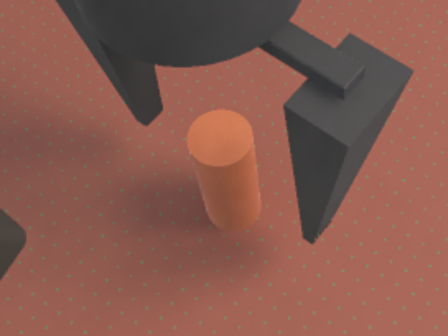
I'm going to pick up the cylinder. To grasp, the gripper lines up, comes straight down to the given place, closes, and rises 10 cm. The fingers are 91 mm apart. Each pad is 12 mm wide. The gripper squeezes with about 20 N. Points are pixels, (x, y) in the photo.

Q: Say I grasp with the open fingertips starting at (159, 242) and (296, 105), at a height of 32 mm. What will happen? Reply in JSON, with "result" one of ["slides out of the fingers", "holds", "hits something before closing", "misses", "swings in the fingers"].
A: {"result": "holds"}
